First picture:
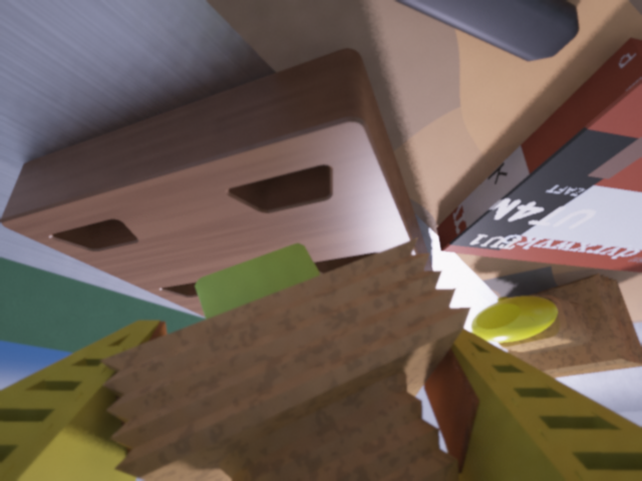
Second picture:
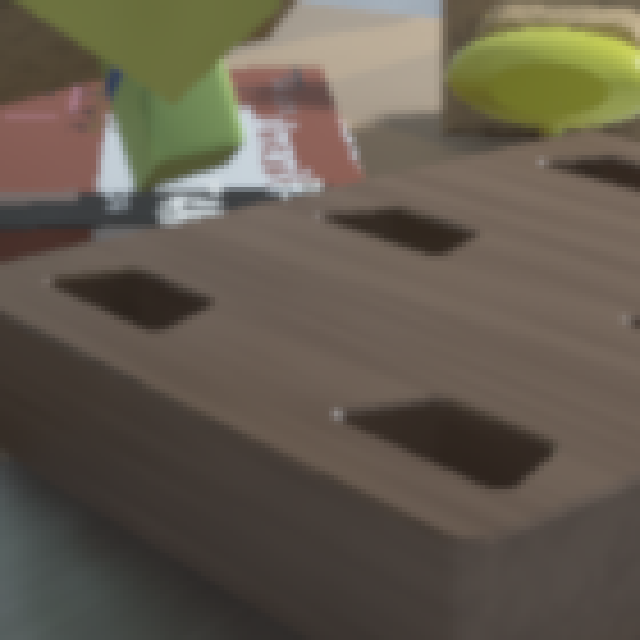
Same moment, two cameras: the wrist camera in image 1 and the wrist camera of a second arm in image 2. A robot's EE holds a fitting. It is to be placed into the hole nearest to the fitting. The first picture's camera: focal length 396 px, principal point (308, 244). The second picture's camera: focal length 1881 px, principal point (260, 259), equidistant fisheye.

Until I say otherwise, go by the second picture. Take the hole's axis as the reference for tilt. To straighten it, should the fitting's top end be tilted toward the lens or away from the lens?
Toward the lens, 22.5 degrees.

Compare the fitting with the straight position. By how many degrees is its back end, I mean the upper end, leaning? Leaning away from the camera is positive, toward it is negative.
+22.5°

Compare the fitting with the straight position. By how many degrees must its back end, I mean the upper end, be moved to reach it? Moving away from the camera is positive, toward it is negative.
-22.5°

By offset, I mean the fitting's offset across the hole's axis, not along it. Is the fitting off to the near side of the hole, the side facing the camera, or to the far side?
near

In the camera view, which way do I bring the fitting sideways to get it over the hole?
To the left

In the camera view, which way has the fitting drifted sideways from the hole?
To the right

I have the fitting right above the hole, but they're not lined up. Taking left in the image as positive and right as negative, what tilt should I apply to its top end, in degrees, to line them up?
-13.7°

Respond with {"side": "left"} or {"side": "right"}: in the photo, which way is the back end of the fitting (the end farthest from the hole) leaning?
{"side": "left"}

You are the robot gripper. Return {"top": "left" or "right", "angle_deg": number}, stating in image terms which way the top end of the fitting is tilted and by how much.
{"top": "left", "angle_deg": 13.7}
